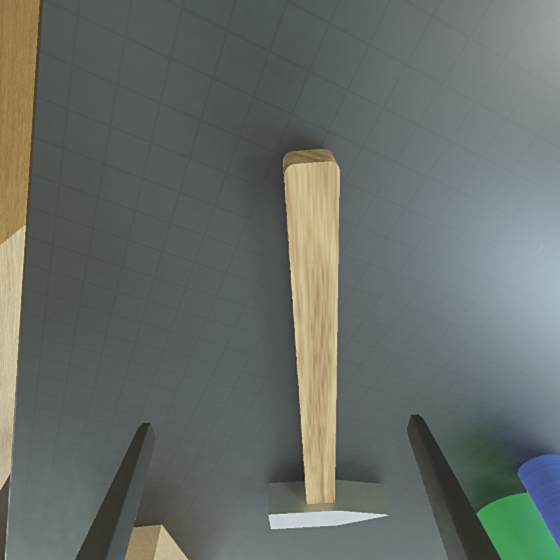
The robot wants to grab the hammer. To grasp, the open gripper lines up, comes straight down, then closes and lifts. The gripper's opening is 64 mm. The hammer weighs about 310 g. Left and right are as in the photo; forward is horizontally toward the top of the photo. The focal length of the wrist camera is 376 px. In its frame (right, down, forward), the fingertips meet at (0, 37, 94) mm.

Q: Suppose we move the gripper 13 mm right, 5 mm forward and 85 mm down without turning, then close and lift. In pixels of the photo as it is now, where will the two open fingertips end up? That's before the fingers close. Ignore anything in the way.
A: (231, 248) and (380, 243)

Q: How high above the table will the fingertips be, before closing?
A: 8 mm

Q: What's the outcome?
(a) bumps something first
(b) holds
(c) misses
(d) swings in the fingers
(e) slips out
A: d
